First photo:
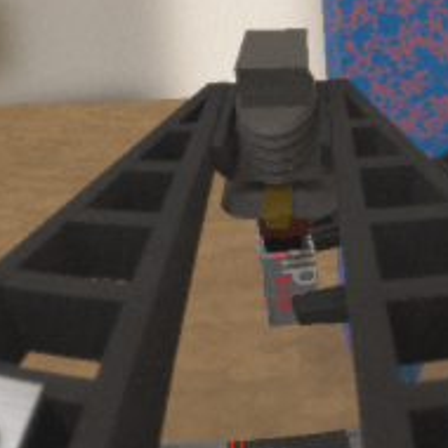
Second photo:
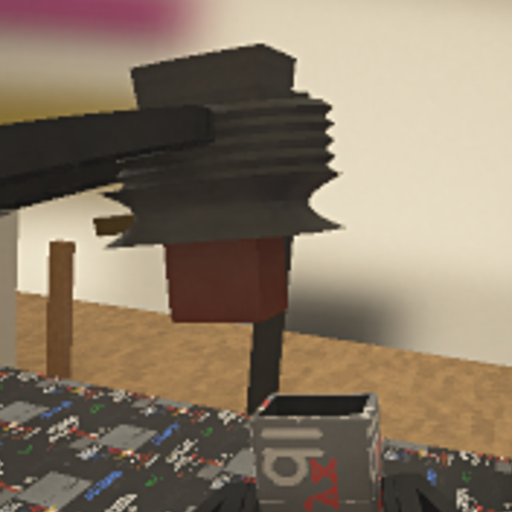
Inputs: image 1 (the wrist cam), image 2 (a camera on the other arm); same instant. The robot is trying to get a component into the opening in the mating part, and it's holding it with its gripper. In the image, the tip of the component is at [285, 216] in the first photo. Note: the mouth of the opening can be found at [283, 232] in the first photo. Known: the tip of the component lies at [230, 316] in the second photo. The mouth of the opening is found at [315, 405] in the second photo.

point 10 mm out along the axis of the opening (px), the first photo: [281, 204]
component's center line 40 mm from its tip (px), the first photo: [275, 71]
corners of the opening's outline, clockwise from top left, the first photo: [259, 216], [299, 211], [309, 248], [265, 254]
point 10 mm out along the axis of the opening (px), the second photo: [311, 350]
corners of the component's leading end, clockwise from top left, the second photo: [173, 323], [204, 312], [285, 310], [260, 322]
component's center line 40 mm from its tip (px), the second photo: [214, 94]
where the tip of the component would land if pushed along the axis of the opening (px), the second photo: [239, 405]
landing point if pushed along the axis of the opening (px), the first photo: [289, 264]
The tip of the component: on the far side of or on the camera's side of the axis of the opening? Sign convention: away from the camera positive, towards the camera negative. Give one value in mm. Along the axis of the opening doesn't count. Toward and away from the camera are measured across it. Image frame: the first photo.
-14.6
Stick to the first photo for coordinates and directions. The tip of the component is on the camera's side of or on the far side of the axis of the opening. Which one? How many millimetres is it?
camera's side, 14.6 mm
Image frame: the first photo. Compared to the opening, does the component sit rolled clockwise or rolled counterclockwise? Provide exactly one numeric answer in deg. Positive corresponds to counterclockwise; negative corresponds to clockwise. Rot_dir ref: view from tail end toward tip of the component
-8
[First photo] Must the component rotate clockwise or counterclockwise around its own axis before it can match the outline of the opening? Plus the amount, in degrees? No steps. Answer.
counterclockwise, 8°
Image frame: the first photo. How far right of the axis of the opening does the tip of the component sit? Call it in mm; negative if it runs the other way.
+0.8
